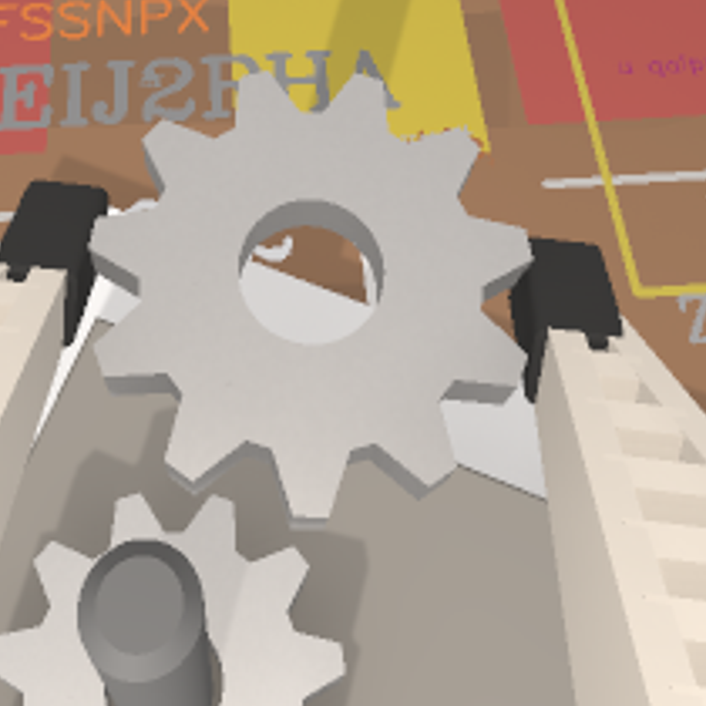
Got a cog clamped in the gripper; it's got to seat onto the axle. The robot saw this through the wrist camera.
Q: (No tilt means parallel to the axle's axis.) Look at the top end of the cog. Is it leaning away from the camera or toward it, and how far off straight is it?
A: Toward the camera, 5 degrees
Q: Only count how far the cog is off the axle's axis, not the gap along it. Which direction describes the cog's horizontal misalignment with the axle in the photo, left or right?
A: Right
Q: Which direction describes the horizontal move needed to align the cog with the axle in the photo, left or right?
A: Left
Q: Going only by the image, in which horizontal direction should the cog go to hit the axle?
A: Leftward
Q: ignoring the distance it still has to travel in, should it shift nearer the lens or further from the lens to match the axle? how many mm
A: nearer the lens, 26.3 mm
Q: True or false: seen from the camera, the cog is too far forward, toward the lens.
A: False
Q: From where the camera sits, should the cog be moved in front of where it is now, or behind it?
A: in front
